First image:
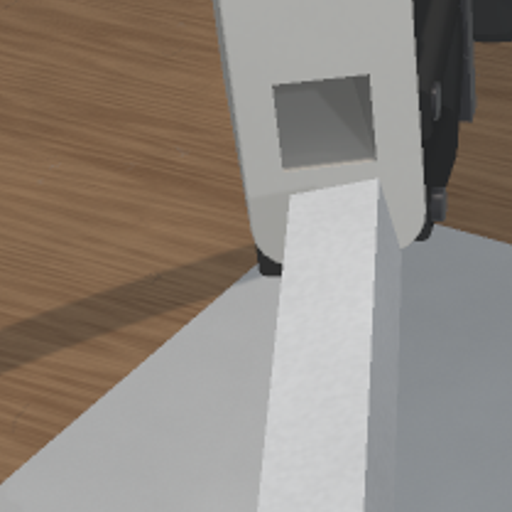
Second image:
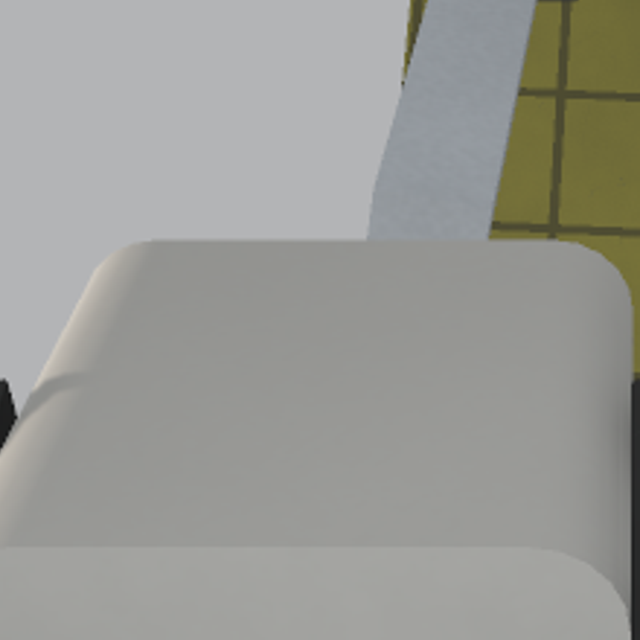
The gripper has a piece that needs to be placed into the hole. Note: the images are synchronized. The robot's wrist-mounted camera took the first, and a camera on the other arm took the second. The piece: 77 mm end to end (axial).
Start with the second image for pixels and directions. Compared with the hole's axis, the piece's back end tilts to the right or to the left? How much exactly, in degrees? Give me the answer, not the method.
right, 1 deg
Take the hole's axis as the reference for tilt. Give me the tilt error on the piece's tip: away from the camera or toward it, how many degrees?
Away from the camera, 11°
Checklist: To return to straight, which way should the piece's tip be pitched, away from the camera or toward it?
The tip should be pitched 11° toward the camera.
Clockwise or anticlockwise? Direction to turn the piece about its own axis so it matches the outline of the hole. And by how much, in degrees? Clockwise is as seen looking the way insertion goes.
clockwise, 11 deg
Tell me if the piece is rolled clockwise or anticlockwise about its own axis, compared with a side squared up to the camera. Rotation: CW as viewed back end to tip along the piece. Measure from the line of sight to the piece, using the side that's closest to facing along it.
clockwise
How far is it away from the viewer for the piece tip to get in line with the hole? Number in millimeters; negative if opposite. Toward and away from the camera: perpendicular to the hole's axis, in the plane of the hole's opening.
0.6
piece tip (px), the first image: [346, 224]
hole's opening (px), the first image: [325, 123]
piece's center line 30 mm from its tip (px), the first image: [332, 437]
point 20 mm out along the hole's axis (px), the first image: [352, 228]
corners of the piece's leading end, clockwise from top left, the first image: [290, 195], [378, 178], [401, 252], [315, 268]
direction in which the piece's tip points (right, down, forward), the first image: [-0.05, -0.71, 0.70]
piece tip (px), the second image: [425, 246]
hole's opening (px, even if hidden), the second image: [381, 362]
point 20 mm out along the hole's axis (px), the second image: [411, 232]
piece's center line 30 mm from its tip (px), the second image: [476, 38]
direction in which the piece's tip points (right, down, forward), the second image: [-0.06, 0.57, -0.82]
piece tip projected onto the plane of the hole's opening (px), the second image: [401, 359]
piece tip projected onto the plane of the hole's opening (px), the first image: [324, 136]
